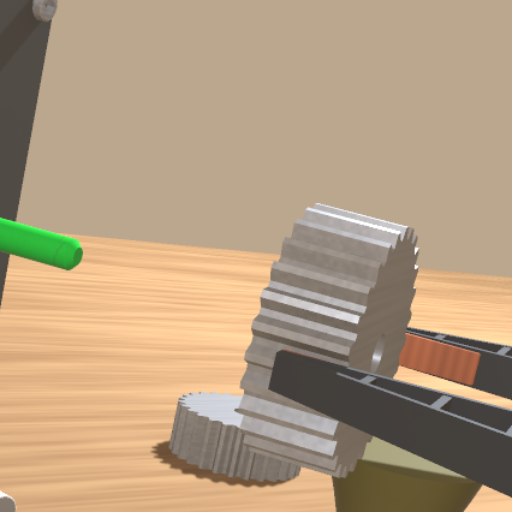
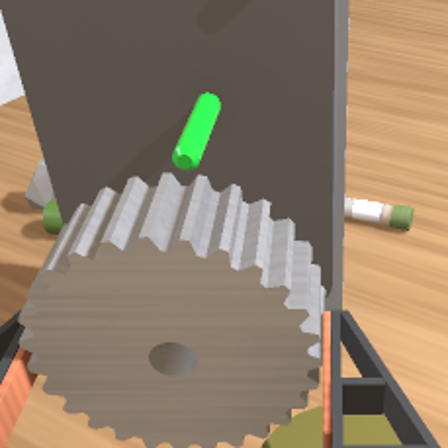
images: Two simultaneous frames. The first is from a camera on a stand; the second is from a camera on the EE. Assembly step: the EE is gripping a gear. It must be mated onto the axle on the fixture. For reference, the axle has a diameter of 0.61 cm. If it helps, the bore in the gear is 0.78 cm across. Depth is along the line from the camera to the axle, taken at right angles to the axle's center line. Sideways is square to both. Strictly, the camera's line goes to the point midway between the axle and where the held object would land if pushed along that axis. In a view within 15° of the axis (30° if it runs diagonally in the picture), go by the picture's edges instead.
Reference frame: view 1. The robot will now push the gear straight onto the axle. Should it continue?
Not yet. Swing the gear's back end 2° closer to the camera, pivoting on its leading end. Shift the gear 2.2 mm up in the image and 9.4 mm closer to the camera. Then push it straight on.
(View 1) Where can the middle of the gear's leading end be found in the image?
[288, 328]
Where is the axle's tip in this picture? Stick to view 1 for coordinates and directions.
[78, 256]
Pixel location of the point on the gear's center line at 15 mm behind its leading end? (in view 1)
[364, 349]
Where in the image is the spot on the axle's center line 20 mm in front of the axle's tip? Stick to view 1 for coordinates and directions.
[175, 283]
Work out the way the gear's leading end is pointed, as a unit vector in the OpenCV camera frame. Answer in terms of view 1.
[-0.95, -0.27, 0.18]
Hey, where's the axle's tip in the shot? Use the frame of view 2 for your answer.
[184, 161]
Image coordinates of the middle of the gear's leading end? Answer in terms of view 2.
[190, 289]
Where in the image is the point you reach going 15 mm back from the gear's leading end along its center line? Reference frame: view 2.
[176, 348]
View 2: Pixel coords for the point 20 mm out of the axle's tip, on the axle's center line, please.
[164, 209]
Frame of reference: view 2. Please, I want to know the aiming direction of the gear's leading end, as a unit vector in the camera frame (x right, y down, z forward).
[0.00, -0.63, 0.77]
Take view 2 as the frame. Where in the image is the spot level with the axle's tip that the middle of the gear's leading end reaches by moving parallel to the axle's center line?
[225, 177]
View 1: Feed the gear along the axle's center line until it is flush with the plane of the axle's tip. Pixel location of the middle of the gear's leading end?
[96, 273]
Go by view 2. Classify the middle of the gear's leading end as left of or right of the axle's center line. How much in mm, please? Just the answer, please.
right, 9.6 mm
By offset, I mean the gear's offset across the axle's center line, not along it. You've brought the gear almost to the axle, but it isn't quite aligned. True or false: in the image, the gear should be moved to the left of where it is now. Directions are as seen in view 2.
True
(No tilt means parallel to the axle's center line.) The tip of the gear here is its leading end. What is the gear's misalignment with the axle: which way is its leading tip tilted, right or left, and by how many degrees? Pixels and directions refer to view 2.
Left, 2 degrees
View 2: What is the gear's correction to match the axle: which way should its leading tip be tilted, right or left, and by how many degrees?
Right, 2 degrees
